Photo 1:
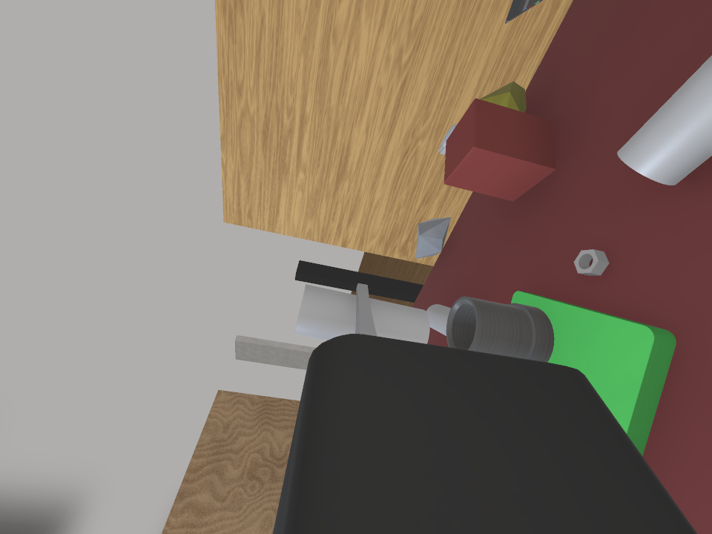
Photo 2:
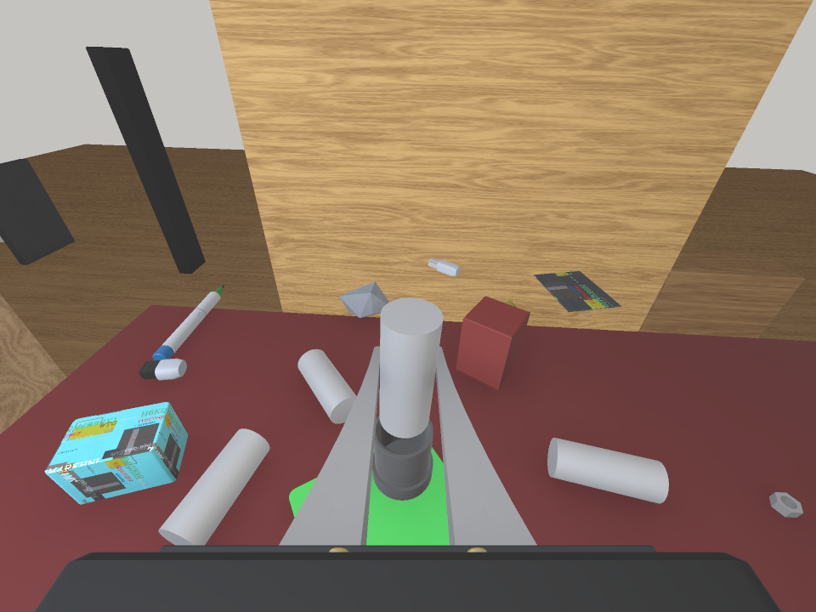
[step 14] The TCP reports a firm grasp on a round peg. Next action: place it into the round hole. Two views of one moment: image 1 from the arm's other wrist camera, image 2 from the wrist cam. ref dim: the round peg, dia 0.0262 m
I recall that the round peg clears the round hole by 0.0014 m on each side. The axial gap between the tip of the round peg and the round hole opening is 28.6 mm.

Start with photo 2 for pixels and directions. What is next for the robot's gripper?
Move the round peg 11.9 mm away from the camera. Then push it straight in.
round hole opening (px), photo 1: (460, 326)
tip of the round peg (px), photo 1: (419, 333)
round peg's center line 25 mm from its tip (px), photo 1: (376, 324)
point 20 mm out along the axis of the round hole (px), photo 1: (429, 320)
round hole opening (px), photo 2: (403, 429)
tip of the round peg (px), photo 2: (404, 416)
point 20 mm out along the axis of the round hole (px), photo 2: (403, 408)
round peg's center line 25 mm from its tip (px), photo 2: (406, 383)
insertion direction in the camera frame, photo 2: [-0.02, 0.82, 0.58]
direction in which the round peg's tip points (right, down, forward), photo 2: [-0.05, 0.82, 0.57]
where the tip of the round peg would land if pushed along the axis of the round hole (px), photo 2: (403, 447)
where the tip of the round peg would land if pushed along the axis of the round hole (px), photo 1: (466, 341)
